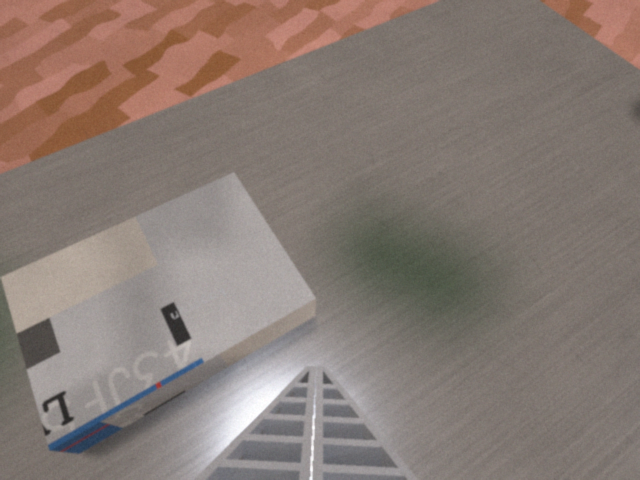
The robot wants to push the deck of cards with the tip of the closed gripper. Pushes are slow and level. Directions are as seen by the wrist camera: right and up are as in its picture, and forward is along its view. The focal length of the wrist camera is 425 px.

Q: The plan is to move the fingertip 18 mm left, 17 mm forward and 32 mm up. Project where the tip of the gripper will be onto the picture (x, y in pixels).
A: [269, 281]

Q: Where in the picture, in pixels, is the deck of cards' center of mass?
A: [165, 297]

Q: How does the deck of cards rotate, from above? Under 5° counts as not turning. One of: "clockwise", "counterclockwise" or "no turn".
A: counterclockwise
